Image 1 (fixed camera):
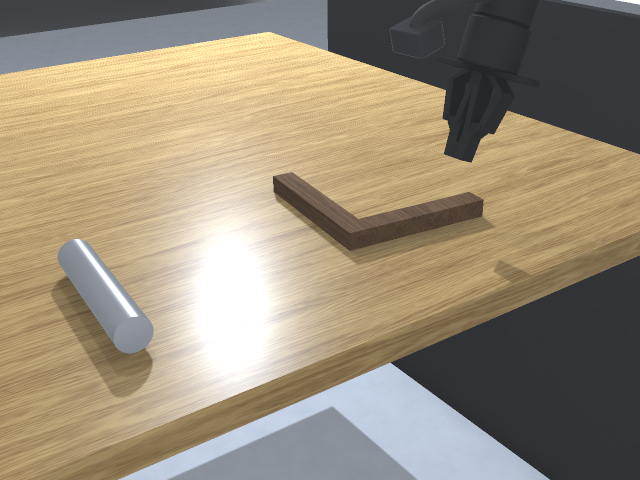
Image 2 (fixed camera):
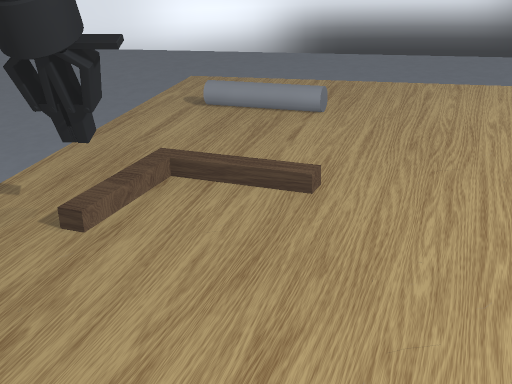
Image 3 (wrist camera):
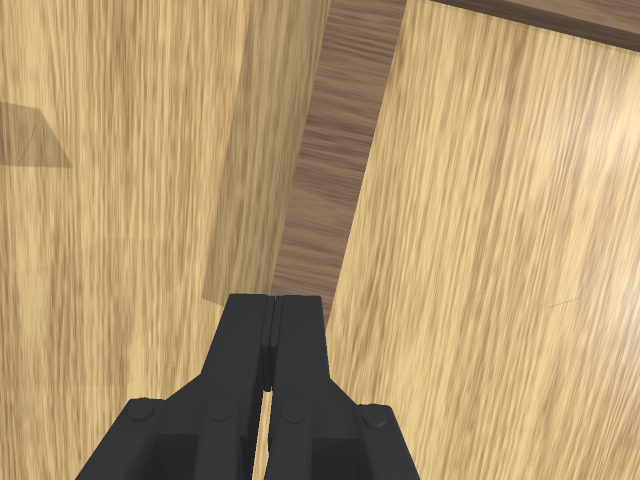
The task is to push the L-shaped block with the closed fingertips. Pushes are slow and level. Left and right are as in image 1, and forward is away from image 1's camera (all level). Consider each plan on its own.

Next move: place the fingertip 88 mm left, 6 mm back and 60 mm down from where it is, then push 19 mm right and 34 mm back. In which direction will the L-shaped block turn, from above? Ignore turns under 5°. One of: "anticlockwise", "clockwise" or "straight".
straight

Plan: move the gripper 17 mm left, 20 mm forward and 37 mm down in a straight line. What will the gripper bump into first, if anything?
Nothing

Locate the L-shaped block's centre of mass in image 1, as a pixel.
(364, 212)

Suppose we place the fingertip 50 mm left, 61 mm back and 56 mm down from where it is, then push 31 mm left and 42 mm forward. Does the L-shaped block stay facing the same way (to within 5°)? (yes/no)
yes

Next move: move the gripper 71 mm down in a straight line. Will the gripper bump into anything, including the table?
Yes

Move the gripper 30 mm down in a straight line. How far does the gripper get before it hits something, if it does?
All the way
